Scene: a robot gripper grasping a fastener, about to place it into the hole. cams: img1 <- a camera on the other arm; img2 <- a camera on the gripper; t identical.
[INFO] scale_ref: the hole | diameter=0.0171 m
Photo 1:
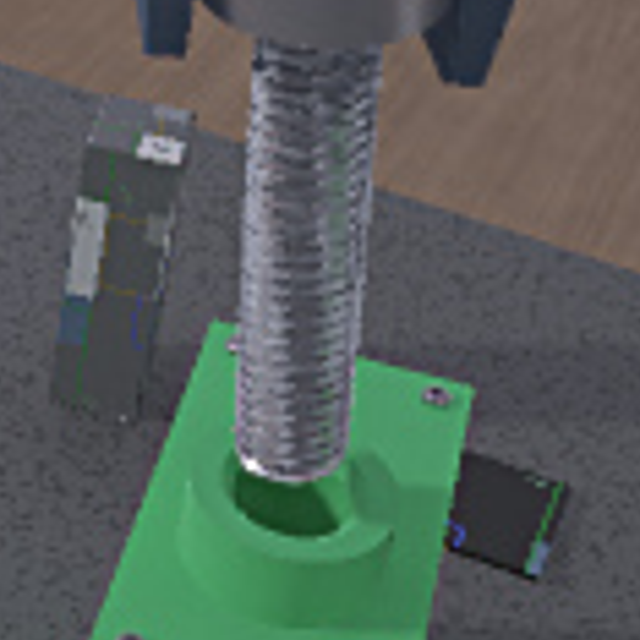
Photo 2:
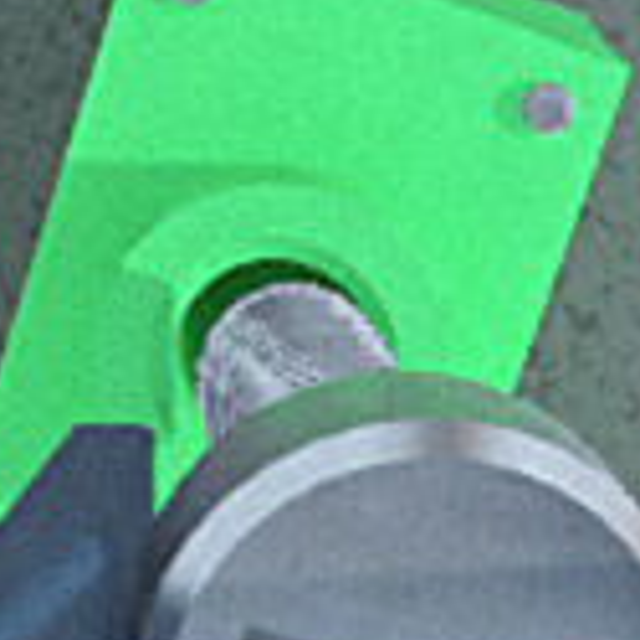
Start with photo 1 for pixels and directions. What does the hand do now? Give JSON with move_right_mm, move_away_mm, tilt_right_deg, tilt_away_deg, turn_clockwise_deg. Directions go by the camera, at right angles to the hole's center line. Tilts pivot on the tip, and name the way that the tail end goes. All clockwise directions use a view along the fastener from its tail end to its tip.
{"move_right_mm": 1.8, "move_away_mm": 0.6, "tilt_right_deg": 6, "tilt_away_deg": 1, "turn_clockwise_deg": 0}
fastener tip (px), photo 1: (290, 447)
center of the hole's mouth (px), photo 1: (295, 485)
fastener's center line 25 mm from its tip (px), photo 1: (300, 302)
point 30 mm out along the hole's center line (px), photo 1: (333, 316)
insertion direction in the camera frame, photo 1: [-0.11, 0.82, 0.56]
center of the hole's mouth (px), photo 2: (272, 364)
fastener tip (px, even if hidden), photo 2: (293, 380)
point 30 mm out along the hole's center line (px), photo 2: (257, 441)
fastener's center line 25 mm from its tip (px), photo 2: (320, 449)
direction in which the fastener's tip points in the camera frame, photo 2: [-0.13, -0.28, 0.95]
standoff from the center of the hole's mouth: 7.0 mm
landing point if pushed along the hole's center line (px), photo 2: (295, 363)
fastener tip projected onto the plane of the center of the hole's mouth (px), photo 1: (282, 484)
